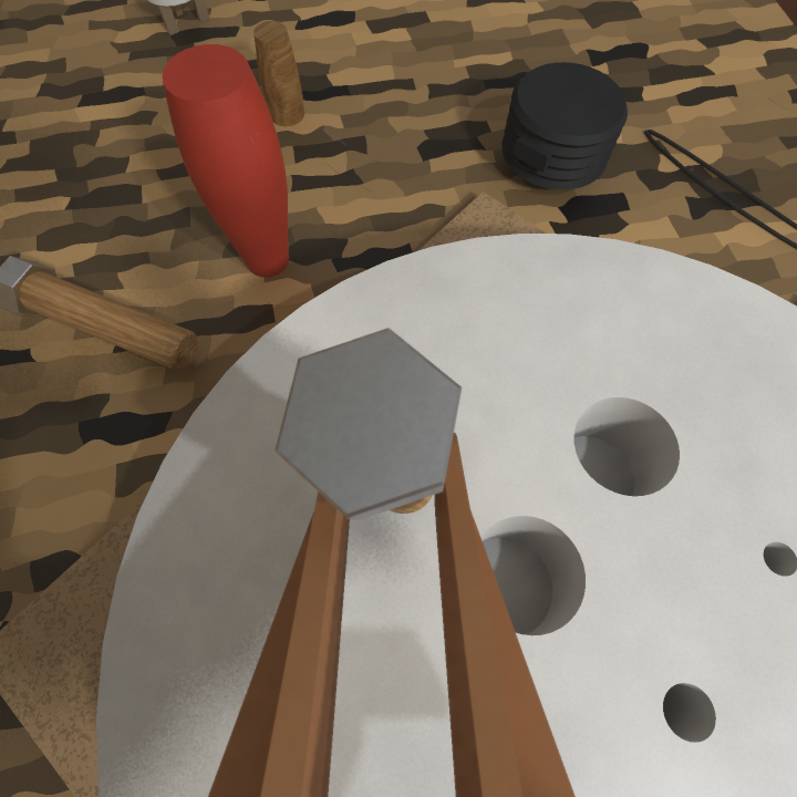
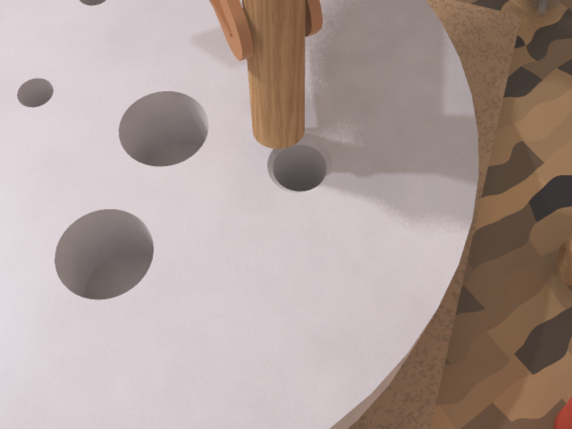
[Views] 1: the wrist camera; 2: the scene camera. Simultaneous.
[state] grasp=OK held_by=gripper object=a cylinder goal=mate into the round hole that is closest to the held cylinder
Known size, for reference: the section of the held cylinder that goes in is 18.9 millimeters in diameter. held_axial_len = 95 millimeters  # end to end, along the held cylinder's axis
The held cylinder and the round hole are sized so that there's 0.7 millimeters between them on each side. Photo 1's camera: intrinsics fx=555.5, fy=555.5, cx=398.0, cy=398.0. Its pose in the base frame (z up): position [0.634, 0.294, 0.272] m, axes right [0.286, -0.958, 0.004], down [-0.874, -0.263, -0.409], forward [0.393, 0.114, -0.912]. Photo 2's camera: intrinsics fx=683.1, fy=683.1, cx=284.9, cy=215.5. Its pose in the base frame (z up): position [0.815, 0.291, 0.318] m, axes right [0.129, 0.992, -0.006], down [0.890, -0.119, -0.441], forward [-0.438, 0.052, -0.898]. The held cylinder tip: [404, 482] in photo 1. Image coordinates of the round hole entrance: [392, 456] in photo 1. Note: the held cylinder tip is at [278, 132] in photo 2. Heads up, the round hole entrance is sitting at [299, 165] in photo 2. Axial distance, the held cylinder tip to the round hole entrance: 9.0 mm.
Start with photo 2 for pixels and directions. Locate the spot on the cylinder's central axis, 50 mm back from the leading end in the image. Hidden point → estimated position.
[274, 17]

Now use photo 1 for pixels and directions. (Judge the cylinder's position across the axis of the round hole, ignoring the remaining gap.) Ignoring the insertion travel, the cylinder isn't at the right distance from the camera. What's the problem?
It's too close to the camera.

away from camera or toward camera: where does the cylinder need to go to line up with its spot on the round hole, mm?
away from camera, 10.9 mm

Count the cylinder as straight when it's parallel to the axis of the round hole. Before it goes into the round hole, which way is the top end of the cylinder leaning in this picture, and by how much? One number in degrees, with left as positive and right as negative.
4°

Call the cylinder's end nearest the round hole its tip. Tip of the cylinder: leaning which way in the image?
Right

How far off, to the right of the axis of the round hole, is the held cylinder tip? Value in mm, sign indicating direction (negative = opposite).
3.7

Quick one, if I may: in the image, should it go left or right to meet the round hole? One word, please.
left

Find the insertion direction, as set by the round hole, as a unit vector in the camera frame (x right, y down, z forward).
[0.00, 0.41, 0.91]

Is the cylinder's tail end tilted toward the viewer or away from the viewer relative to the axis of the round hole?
Toward

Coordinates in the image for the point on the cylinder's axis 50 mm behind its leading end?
[392, 460]

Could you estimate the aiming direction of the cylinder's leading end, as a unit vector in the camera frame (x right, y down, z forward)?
[0.06, 0.24, 0.97]

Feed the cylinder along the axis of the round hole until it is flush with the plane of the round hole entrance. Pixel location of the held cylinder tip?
[403, 489]

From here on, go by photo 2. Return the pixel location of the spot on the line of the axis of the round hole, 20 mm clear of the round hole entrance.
[300, 135]

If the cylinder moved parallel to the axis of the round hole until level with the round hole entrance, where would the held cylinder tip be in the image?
[279, 145]
